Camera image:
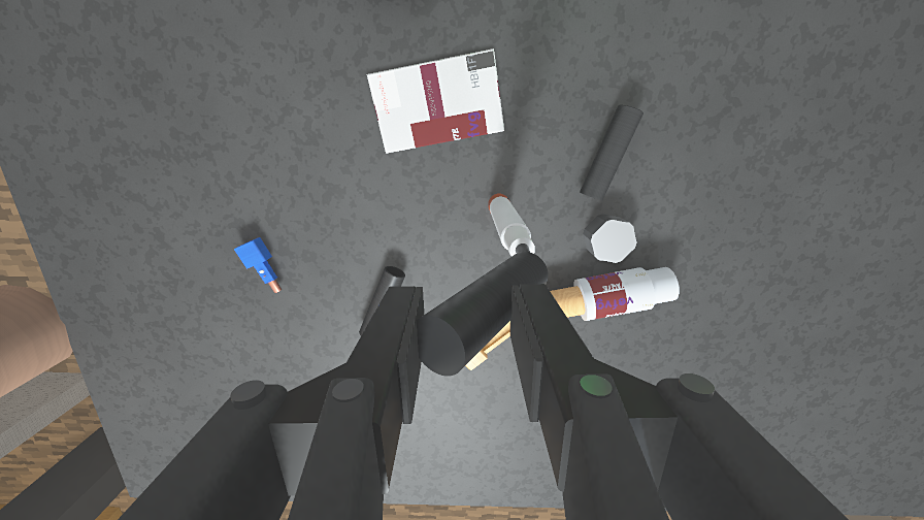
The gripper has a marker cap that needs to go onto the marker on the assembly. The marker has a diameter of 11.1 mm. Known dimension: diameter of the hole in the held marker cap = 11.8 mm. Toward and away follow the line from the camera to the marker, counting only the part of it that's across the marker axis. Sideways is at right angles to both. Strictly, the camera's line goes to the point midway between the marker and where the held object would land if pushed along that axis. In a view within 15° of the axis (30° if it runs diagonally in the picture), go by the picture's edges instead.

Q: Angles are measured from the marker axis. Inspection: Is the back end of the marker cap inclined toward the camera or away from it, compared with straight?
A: The back end is inclined 17° toward the camera.
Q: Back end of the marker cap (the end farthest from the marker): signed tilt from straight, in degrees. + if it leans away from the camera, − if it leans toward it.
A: -17°
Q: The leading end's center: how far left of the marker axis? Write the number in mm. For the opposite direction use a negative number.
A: 2
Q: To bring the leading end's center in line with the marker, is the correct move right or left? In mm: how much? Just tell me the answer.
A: 2 mm right
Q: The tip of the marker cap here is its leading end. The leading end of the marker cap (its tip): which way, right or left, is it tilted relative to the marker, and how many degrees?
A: Right, 28°
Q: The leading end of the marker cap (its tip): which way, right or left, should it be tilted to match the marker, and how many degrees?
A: Left, 28°
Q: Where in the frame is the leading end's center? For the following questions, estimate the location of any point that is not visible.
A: (527, 272)
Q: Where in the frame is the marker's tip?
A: (527, 259)
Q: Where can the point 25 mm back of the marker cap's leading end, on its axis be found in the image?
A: (493, 300)
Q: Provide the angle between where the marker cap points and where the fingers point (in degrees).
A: 32
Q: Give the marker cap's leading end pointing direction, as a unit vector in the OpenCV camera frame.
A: [0.53, -0.29, 0.80]
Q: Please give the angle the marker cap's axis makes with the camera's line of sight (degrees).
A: 29
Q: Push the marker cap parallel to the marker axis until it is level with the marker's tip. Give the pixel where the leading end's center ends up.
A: (522, 261)
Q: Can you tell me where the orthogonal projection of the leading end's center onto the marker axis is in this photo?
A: (532, 270)
